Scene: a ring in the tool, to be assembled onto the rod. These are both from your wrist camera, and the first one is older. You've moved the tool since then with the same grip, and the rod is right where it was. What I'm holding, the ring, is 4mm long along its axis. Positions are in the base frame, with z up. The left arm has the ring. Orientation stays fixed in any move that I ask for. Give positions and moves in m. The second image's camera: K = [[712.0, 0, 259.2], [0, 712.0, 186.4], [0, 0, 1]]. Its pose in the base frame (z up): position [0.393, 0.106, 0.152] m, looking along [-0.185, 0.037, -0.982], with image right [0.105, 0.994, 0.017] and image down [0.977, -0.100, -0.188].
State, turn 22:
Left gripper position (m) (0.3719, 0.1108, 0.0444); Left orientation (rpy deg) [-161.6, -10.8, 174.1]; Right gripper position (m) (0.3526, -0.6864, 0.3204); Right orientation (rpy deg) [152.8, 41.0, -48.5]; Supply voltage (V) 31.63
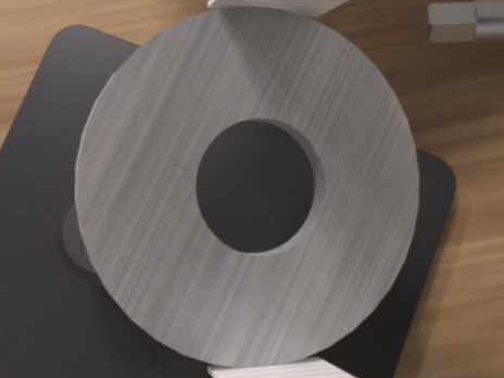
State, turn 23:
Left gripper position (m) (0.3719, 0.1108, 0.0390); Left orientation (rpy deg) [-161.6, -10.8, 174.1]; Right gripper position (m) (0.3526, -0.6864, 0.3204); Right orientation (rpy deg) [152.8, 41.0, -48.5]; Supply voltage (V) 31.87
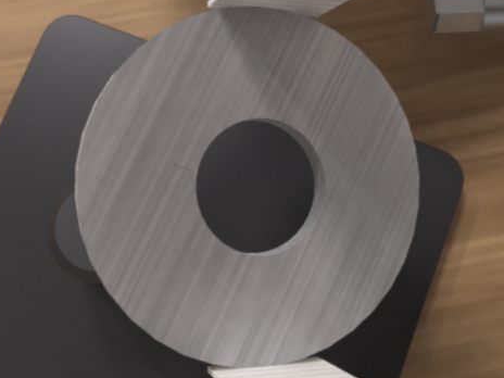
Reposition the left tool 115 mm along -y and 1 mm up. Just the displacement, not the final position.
(0.0000, -0.1150, 0.0010)
